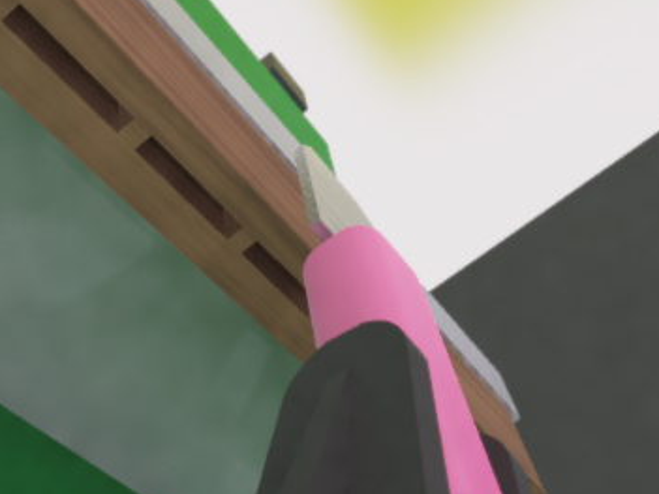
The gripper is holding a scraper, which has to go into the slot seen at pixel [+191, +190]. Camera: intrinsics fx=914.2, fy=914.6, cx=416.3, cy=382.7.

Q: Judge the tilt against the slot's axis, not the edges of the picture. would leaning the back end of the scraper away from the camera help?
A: yes

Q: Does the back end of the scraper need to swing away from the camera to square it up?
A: Yes

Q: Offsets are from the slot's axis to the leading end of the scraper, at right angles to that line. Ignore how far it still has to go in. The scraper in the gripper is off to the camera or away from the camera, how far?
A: To the camera, 1.7 mm.

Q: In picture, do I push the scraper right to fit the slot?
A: No
